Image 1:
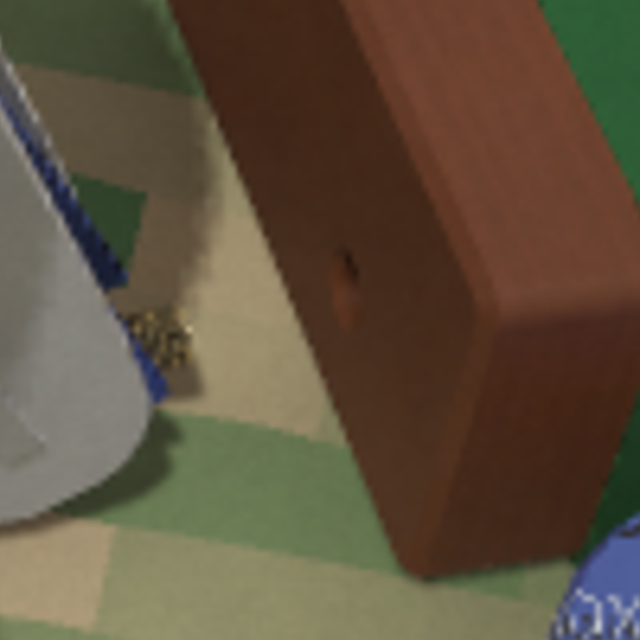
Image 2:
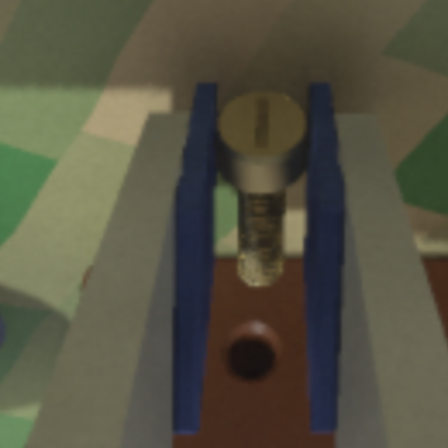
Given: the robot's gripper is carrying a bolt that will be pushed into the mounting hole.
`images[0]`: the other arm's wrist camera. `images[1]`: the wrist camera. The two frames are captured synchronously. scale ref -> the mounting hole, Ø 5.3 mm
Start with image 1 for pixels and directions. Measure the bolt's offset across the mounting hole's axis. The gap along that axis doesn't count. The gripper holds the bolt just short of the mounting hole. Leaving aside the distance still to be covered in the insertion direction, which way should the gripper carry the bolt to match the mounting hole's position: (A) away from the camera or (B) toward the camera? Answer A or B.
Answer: B

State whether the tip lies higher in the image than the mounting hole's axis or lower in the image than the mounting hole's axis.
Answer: Lower

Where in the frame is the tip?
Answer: [184, 333]

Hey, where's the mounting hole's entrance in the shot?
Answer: [345, 290]

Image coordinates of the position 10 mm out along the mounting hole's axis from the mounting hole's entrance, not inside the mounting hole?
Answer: [220, 308]

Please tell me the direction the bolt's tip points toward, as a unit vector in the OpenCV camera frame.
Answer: [0.97, -0.23, 0.09]

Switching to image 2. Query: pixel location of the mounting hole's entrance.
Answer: [251, 352]

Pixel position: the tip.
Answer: [260, 268]

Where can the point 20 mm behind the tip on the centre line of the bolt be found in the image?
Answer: [262, 139]

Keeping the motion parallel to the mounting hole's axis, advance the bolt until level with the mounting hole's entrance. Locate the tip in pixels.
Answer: [259, 323]

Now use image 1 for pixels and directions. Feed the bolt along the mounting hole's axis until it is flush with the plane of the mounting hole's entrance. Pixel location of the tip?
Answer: [335, 311]
